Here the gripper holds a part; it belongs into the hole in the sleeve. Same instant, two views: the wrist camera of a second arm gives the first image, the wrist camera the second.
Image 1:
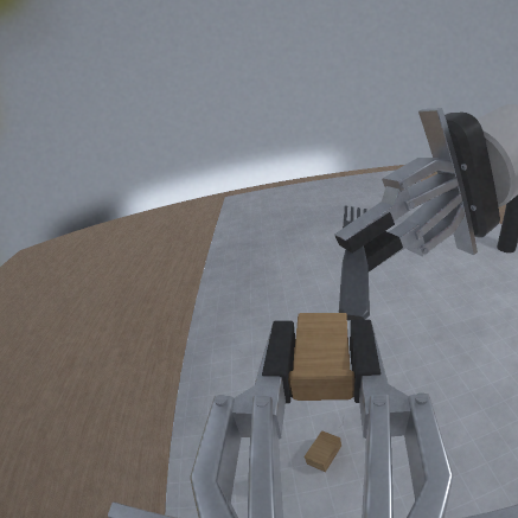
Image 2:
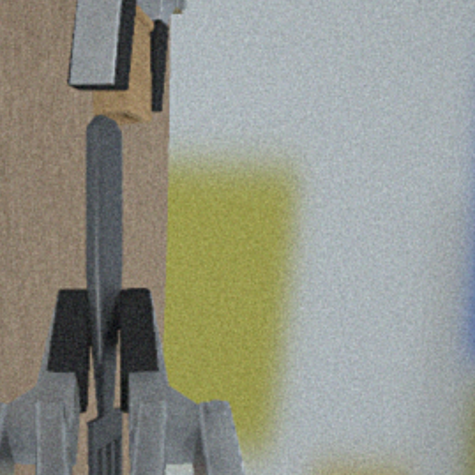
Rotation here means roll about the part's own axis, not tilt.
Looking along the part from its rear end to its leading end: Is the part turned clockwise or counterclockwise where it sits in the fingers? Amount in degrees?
counterclockwise, 30 degrees

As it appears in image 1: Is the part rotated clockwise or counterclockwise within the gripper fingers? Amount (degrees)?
clockwise, 30 degrees

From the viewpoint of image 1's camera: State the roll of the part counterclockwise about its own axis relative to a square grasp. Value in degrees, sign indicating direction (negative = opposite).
-30
